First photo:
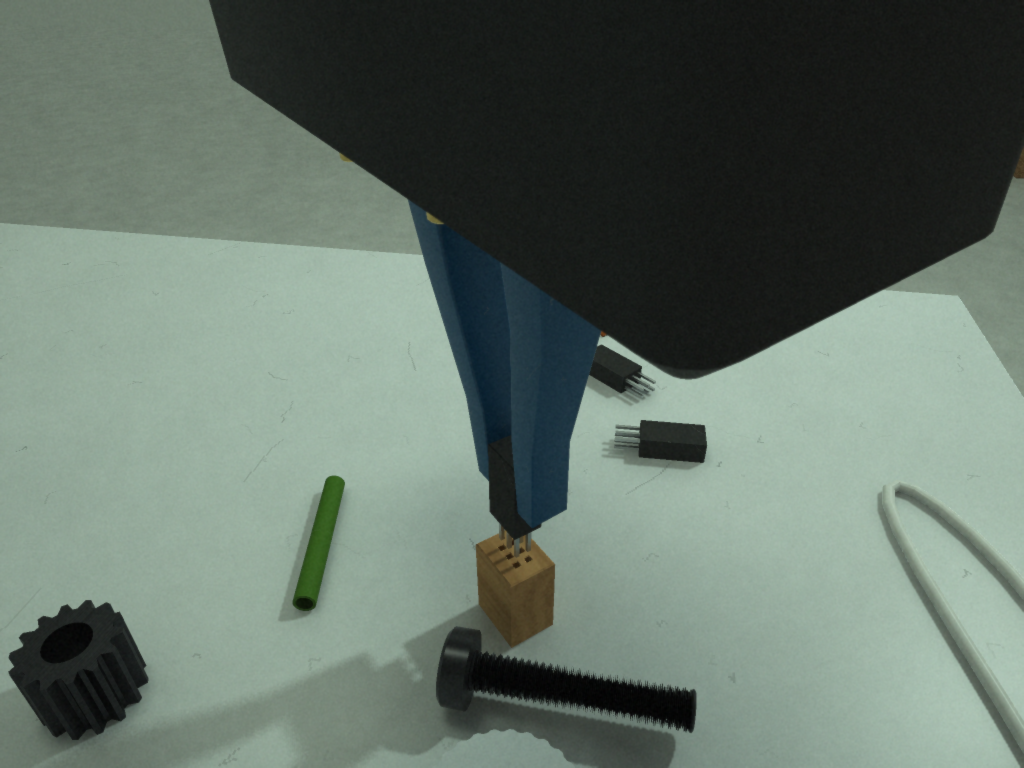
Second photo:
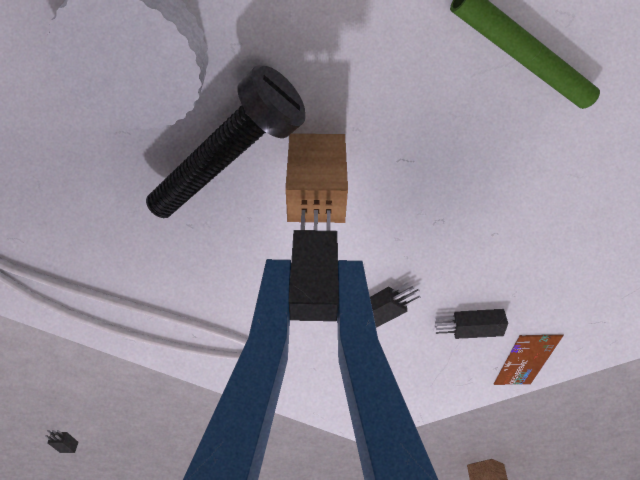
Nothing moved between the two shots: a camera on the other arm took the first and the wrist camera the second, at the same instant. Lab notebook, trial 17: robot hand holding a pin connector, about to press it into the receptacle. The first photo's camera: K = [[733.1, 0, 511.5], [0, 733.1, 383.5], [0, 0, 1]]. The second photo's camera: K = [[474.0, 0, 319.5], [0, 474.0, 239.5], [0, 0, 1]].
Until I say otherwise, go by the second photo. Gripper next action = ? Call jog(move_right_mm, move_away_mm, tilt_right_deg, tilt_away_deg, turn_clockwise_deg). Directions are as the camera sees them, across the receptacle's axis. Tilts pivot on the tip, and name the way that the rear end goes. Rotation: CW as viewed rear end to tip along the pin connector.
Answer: jog(0.1, 0.0, 1, 0, 0)
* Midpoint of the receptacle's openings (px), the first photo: [514, 553]
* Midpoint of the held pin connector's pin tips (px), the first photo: [514, 544]
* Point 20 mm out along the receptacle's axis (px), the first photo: [514, 497]
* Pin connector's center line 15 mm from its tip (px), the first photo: [515, 502]
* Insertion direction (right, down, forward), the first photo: [0.01, 0.82, 0.57]
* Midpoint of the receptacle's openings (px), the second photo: [316, 207]
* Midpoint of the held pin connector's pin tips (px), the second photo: [316, 215]
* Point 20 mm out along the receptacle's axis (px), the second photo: [315, 262]
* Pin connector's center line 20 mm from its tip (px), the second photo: [314, 273]
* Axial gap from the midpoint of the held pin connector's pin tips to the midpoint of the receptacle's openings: 3.4 mm
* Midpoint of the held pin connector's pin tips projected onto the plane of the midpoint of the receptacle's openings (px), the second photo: [316, 207]
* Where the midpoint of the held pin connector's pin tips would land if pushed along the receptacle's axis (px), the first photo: [515, 553]
